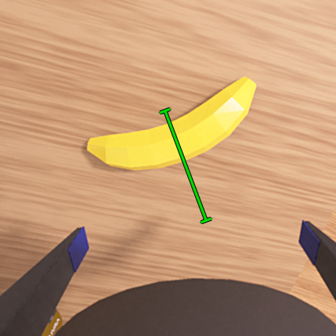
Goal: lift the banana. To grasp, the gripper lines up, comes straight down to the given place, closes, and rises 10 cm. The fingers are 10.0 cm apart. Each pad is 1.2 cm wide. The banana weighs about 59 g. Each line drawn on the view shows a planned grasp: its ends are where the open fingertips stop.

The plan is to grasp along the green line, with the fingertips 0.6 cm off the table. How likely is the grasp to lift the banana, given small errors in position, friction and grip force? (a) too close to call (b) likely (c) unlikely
b
